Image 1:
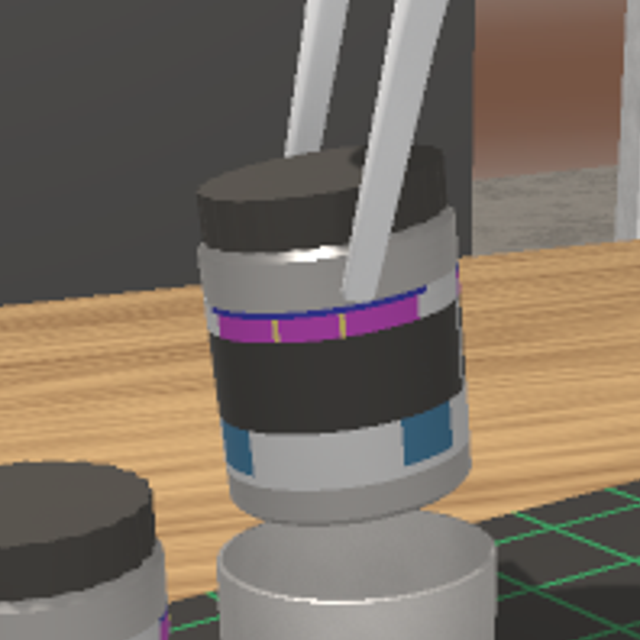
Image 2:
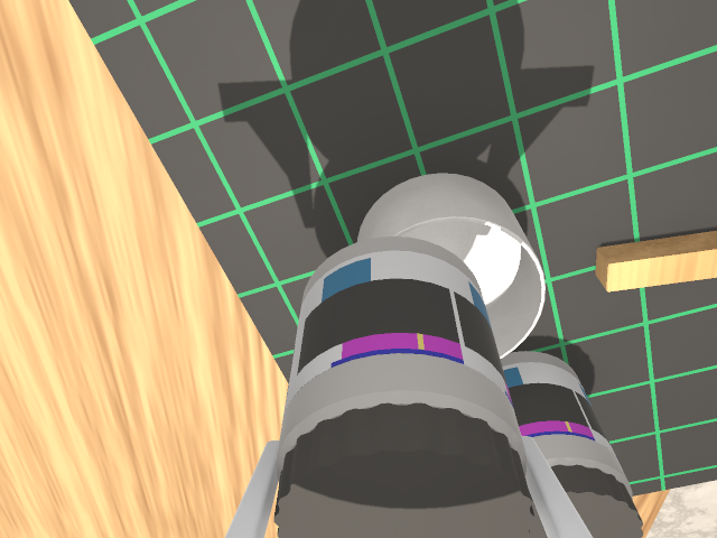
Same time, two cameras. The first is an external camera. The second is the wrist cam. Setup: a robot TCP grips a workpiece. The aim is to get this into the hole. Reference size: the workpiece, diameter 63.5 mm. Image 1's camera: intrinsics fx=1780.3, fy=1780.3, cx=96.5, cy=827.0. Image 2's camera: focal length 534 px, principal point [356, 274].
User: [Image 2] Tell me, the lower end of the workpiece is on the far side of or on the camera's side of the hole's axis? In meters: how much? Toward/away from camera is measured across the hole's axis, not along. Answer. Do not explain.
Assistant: 0.0079 m to the camera's side
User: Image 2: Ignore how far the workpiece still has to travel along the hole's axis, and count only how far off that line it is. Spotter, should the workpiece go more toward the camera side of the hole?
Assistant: No
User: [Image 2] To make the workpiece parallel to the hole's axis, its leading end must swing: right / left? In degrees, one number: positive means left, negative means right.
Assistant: 0.7
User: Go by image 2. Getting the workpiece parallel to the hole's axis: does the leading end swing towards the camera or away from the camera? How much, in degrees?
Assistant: 4.5° away
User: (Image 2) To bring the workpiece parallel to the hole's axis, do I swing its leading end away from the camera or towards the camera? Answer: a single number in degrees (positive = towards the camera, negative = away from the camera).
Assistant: -4.5
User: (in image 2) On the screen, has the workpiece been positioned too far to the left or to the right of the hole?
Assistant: It has been positioned too far to the left.
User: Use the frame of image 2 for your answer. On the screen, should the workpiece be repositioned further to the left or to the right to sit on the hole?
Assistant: It should be repositioned further to the right.
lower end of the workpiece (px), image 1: [350, 485]
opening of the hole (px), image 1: [354, 550]
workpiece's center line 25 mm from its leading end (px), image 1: [340, 392]
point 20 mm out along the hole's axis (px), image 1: [353, 475]
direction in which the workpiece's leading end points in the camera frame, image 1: [0.16, 0.86, 0.48]
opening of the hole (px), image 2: [448, 303]
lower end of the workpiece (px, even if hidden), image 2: [391, 309]
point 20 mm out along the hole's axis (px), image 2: [456, 336]
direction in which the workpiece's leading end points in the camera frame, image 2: [0.02, -0.59, 0.81]
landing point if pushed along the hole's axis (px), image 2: [390, 293]
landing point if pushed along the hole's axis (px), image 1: [350, 522]
